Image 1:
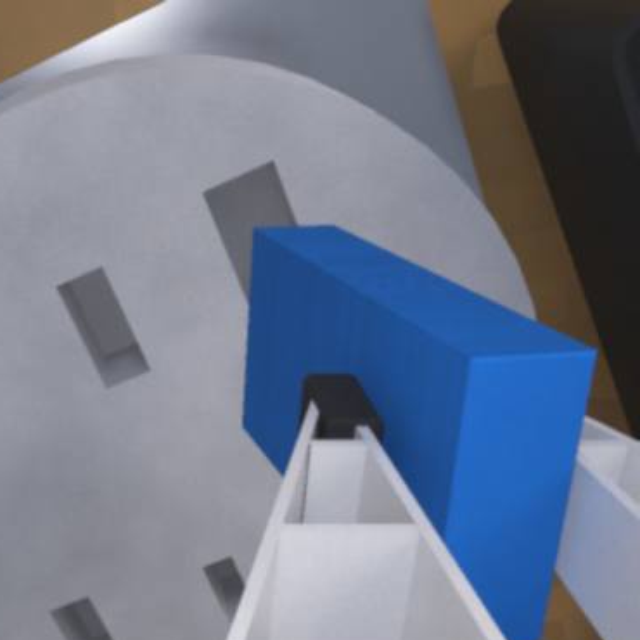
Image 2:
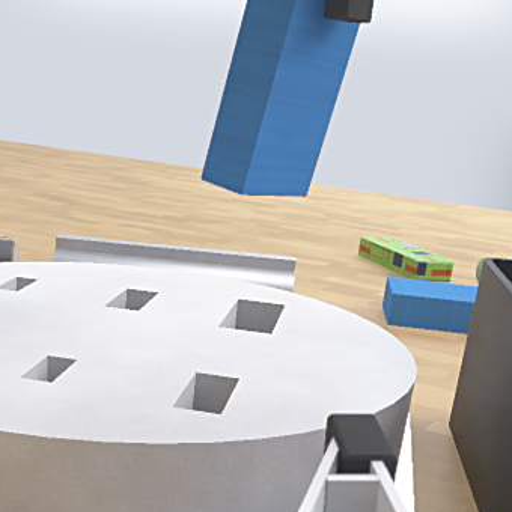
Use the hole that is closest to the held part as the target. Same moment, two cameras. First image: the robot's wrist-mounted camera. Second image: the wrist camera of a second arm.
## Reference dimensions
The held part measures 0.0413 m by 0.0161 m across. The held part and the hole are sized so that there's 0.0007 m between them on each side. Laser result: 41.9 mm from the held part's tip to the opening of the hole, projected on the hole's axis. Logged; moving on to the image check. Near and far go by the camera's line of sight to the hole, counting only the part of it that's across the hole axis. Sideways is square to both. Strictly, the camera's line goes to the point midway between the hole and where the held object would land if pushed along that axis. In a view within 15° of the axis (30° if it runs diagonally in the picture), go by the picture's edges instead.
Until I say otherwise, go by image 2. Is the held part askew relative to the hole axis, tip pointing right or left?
left
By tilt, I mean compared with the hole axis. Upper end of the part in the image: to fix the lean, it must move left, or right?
left
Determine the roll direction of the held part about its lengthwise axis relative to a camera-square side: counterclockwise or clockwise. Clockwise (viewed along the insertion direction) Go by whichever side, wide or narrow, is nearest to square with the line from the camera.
clockwise
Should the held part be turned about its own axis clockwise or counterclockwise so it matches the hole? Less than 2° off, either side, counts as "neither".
counterclockwise
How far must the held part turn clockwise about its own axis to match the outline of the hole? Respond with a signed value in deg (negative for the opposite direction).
-25
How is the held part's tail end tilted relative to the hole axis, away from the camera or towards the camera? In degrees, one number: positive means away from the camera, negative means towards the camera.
-1
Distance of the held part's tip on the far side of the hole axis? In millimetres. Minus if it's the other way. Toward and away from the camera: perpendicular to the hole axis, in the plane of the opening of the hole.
0
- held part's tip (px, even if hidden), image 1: (285, 328)
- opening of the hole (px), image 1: (269, 258)
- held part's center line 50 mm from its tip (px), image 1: (396, 419)
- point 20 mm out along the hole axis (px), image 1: (284, 284)
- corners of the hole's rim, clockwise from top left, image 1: (202, 192), (273, 160), (333, 320), (266, 348)
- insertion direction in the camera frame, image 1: [0.00, -0.43, 0.90]
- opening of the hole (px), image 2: (253, 315)
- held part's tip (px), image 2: (255, 188)
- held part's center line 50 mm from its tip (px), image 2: (302, 25)
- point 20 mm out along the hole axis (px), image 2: (260, 257)
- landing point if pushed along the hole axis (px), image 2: (241, 313)
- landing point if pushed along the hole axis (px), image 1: (253, 266)
